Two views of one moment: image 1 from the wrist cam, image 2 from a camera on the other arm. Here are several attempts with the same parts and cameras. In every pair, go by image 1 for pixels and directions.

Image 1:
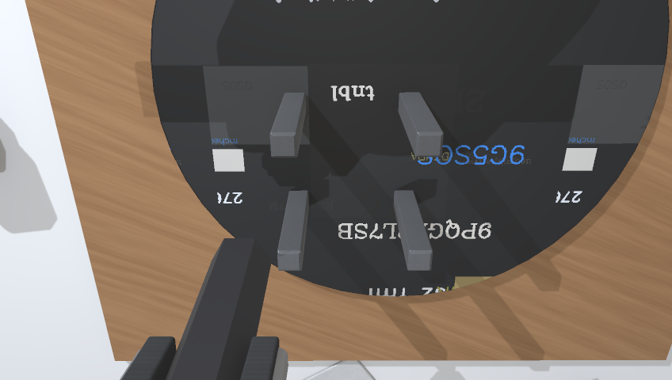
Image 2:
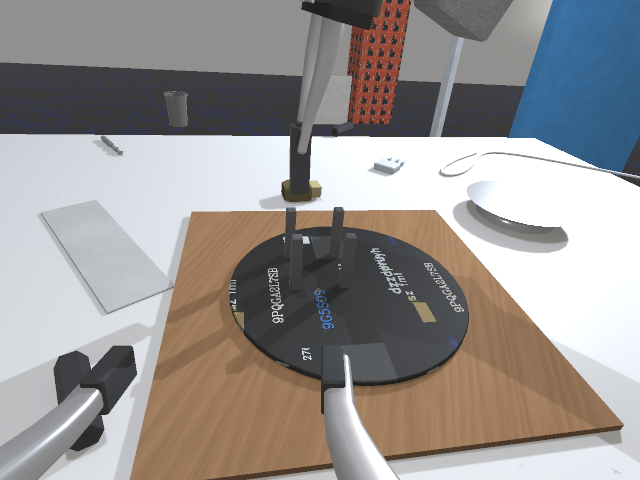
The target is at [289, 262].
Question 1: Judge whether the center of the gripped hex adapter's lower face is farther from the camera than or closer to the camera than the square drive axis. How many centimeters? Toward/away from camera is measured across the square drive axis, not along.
Closer, 0.3 cm

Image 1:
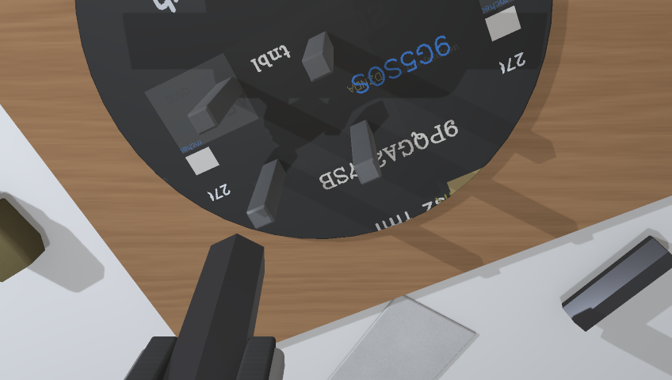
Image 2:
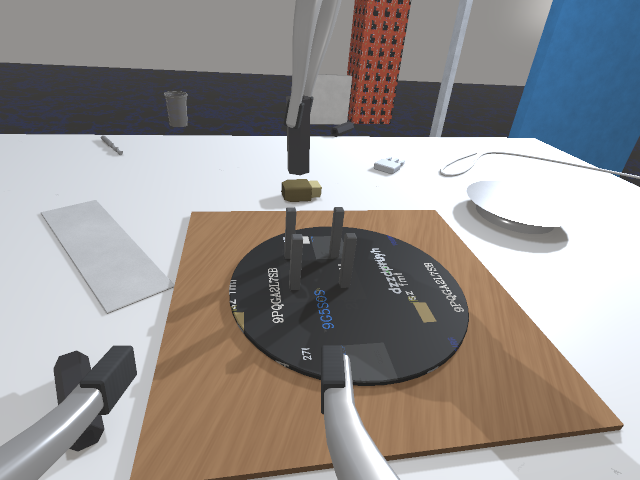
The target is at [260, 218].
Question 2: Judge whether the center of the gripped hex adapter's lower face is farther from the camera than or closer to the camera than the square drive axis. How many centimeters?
Closer, 0.2 cm

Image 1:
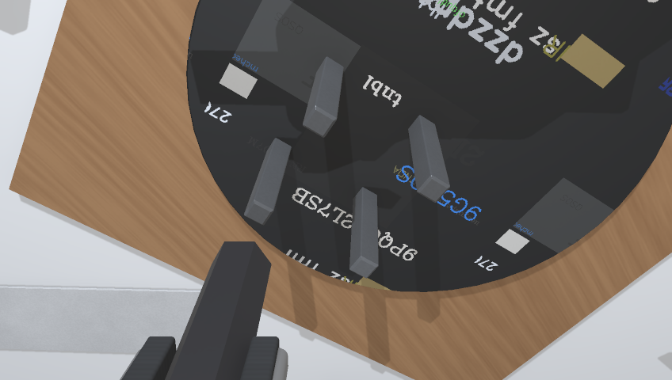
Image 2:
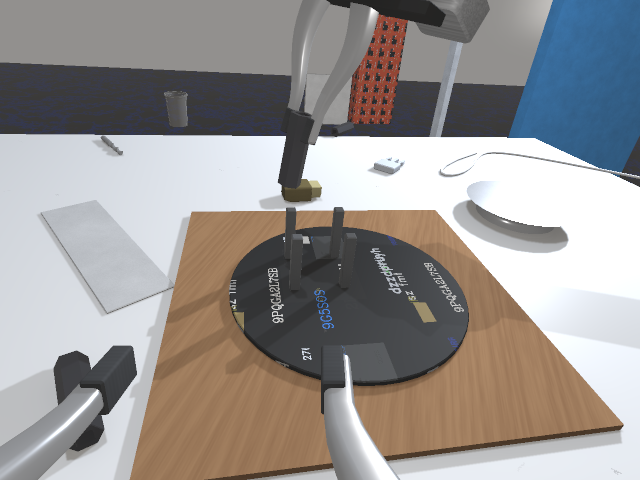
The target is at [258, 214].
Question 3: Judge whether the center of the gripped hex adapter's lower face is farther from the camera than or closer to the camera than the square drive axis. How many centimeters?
Farther, 0.2 cm
